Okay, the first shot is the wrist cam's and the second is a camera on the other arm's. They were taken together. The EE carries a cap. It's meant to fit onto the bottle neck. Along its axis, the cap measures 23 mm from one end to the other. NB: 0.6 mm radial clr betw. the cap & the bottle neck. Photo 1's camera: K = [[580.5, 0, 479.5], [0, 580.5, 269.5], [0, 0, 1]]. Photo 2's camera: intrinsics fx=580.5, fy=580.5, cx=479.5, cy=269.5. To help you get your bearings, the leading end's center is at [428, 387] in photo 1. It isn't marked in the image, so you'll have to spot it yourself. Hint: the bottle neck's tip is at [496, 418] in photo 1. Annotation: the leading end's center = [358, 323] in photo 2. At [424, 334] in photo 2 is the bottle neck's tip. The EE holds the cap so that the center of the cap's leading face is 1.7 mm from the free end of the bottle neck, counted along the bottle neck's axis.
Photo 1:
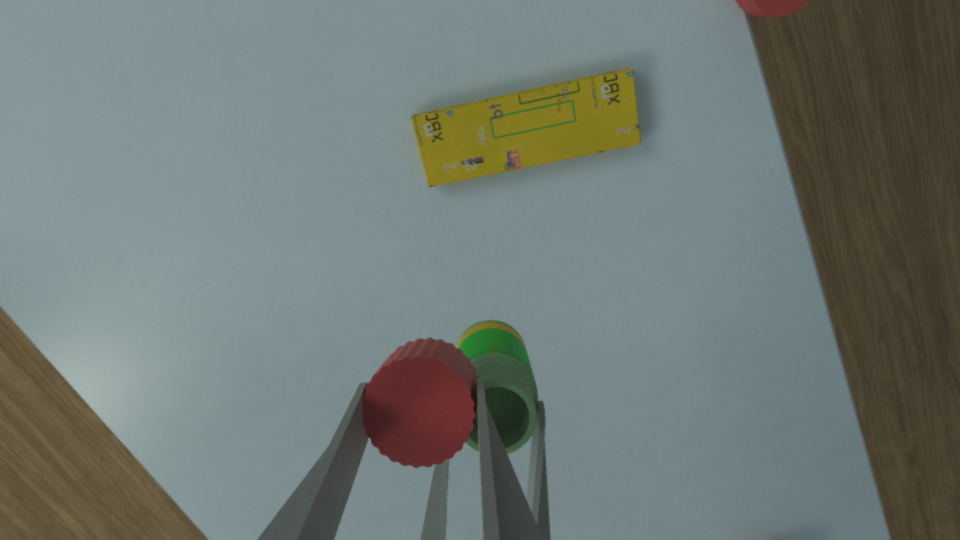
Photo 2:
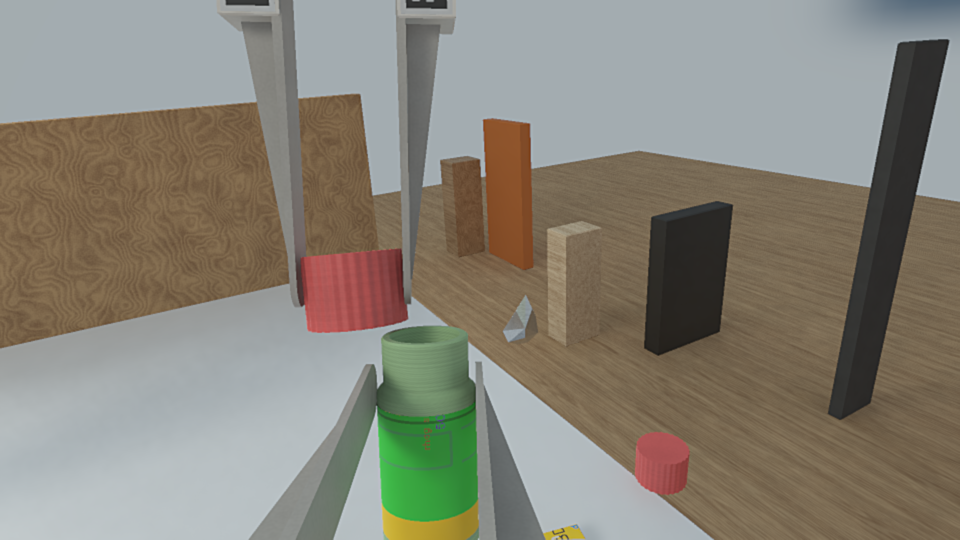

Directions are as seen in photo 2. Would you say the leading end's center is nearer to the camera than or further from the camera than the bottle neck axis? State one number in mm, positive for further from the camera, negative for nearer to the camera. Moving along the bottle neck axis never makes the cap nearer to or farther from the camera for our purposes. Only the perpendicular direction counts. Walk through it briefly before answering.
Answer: Photo 2: leading end at [358, 323], bottle neck at [424, 334]
Photo 1: leading end at [428, 387], bottle neck at [496, 418]
Let g be the gap along the axis, d the offset away from photo 2's camera, and s the offset to the right in photo 2
s ≈ -20.5 mm
In photo 2 it looks 4.5 mm out along the axis: 0.97 g + 0.23 d + 0.01 s = 4.5
In photo 1 it looks -11.5 mm out along the axis: 0.42 g - 0.91 d - 0.01 s = -11.5
Solving: g = 1.6 mm, d = 13.6 mm
Answer: 13.6
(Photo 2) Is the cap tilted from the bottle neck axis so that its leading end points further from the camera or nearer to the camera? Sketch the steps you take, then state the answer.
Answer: If it were straight, the cap would be seen about 78° from end-on
It's seen about 83° from end-on
Its tail end leans 83 - 78 = 5° further from the camera, so its leading end points nearer to the camera
Answer: nearer
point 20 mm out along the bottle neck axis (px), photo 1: [498, 448]
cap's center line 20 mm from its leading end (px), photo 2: [352, 262]
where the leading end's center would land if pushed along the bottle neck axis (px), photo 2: [359, 328]
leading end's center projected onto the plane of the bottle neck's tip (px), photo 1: [429, 385]
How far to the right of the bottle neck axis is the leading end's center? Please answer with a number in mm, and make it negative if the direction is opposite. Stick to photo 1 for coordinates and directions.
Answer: -22.2
